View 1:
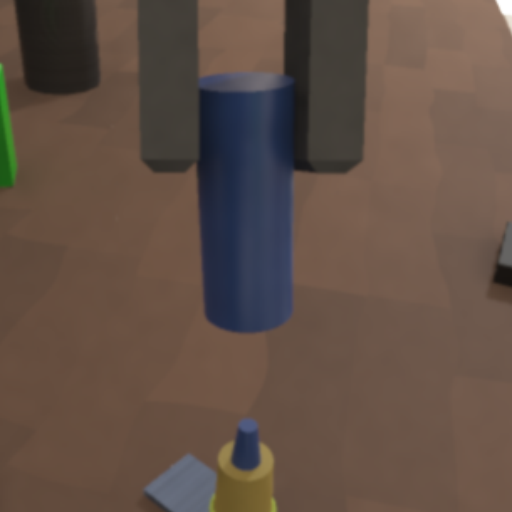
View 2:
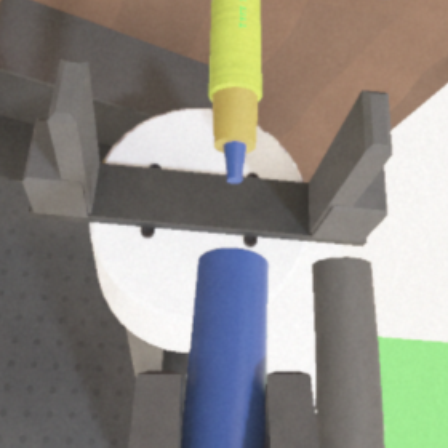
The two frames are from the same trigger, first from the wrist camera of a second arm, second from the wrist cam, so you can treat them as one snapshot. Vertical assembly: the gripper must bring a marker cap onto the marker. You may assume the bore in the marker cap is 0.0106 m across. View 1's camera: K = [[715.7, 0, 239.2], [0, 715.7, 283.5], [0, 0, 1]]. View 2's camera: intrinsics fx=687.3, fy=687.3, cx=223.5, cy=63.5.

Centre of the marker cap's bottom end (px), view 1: (248, 312)
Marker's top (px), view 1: (248, 425)
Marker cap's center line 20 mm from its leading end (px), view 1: (245, 184)
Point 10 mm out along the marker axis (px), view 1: (251, 377)
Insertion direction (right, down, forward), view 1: [-0.04, 0.83, 0.56]
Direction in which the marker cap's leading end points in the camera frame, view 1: [0.03, 0.90, 0.44]
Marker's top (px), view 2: (234, 180)
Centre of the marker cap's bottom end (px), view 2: (233, 262)
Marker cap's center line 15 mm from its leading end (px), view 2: (228, 345)
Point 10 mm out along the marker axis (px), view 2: (234, 228)
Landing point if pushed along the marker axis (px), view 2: (234, 170)
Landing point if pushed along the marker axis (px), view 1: (243, 401)

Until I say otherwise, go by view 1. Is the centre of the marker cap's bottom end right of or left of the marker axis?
Left

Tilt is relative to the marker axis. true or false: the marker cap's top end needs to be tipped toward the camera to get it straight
true

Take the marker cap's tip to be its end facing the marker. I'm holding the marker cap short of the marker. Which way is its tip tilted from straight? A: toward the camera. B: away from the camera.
A

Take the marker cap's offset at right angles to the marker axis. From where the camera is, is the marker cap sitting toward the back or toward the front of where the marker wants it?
back

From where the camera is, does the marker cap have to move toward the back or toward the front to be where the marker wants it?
front

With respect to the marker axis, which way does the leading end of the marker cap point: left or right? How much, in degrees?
4° right

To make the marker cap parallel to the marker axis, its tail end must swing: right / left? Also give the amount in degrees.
4° right

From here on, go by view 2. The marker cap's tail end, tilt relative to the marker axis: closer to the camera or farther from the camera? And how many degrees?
8° closer
